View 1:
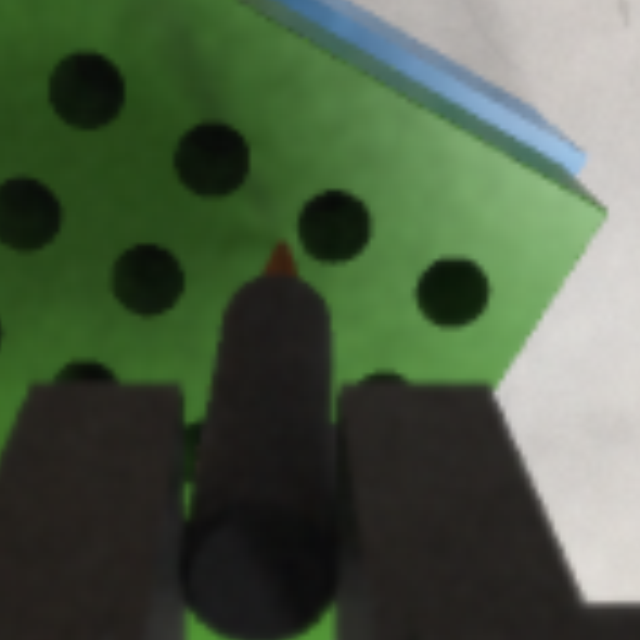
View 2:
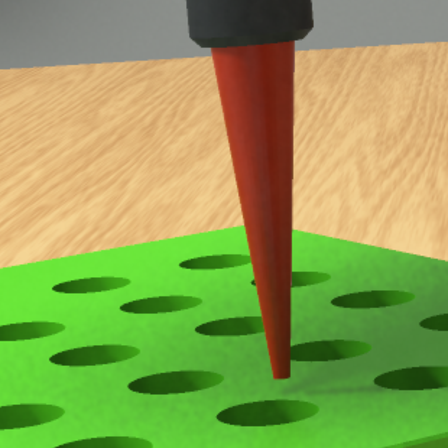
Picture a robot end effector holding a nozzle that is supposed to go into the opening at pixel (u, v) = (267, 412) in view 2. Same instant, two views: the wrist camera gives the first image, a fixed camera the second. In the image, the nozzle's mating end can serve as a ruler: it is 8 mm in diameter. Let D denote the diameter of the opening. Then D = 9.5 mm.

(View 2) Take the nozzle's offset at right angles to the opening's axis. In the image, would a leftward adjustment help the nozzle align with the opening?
Yes
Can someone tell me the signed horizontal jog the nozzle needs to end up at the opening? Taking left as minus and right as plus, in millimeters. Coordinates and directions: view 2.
-1.6 mm
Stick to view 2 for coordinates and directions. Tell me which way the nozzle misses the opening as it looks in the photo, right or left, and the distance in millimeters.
Right, 1.6 millimeters
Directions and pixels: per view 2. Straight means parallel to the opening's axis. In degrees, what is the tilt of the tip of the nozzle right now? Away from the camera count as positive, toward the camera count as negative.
-3°
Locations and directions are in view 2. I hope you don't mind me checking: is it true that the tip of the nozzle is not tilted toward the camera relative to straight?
No
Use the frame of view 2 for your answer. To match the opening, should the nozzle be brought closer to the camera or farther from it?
Closer
